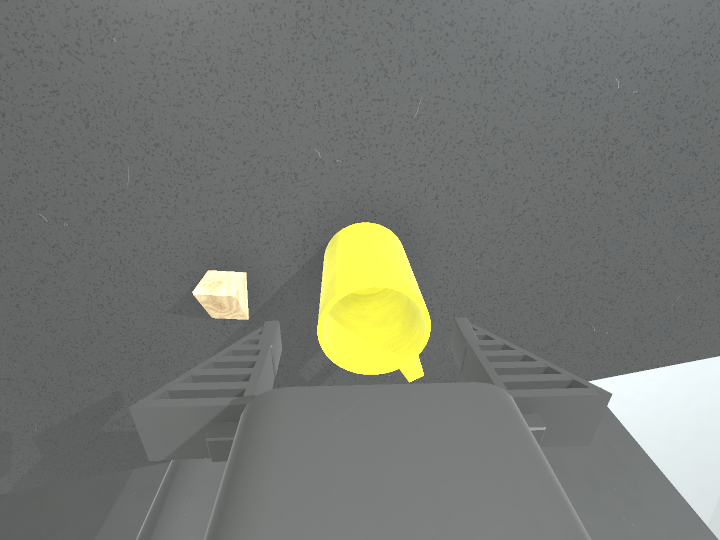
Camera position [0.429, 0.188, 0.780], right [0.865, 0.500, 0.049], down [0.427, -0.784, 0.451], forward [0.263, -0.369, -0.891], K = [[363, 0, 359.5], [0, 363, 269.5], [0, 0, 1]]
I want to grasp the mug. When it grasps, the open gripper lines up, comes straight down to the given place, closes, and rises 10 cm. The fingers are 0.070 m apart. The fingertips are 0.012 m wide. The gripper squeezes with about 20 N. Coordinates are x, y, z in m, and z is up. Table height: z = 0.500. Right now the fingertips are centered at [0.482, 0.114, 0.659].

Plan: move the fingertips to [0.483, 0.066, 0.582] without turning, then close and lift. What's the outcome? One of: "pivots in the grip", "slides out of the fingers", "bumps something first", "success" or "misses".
success
